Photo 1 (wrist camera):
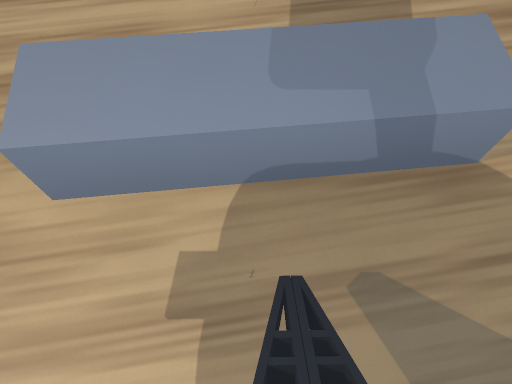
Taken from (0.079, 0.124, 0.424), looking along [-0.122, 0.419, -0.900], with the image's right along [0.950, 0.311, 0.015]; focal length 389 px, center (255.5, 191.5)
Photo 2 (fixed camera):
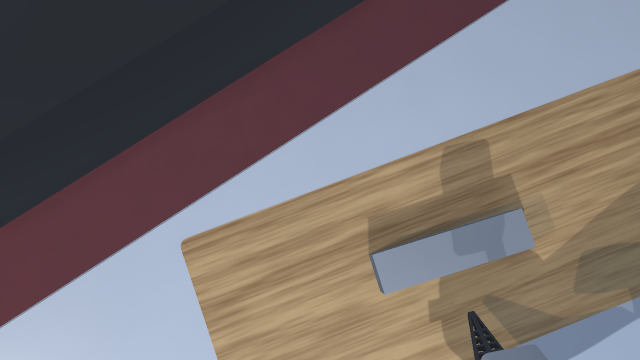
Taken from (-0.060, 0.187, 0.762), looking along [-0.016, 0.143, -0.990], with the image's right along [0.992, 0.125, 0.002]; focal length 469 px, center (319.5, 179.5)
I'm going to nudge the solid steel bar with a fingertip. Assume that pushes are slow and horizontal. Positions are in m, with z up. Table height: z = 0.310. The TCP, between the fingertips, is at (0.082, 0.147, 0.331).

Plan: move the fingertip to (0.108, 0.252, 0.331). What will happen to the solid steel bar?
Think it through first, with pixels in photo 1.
The push goes from (290, 284) to (446, 17).
In photo 1, it goes mostly up.
The center of mass is at (266, 108). Projected to the push's height, it's at (267, 97).
The push's line passes right of the center of mass.
Pushing up, right of the center of mass, turns it counterclockwise.
Answer: It slides, and turns counterclockwise by about 25° (seen from above).

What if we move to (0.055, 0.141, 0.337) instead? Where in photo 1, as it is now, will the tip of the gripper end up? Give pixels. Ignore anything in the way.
(173, 267)

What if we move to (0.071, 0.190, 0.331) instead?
(295, 130)

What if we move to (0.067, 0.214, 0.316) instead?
(299, 98)
